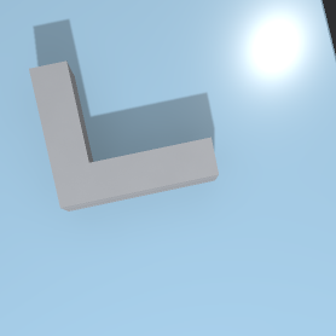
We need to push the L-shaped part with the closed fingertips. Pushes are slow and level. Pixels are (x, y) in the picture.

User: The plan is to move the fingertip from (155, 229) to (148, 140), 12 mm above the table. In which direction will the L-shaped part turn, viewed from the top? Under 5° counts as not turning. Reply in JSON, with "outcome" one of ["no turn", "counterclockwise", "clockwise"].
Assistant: {"outcome": "counterclockwise"}
